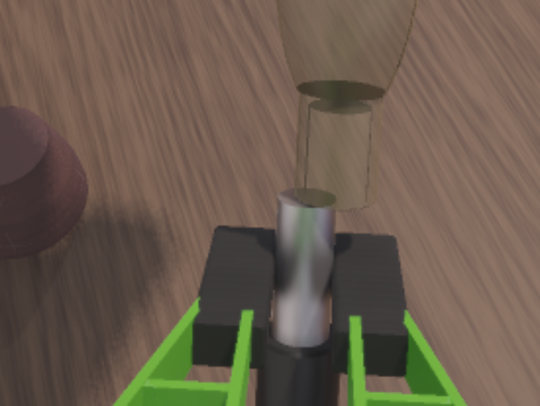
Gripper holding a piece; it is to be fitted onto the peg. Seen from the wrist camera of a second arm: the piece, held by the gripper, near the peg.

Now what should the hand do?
Shift the piece 4.7 mm left and 0.8 mm to the near side. Then guide it straight on.
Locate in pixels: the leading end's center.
[335, 196]
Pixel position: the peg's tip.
[307, 197]
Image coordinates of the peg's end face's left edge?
[278, 196]
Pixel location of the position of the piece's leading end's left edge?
[294, 194]
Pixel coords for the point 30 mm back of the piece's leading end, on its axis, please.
[345, 20]
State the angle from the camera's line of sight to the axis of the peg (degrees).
70°
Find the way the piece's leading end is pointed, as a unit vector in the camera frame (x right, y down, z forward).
[-0.05, 0.99, 0.10]
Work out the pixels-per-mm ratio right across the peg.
6.0
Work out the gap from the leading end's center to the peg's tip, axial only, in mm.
0.2 mm
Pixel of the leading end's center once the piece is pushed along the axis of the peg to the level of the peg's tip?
[335, 197]
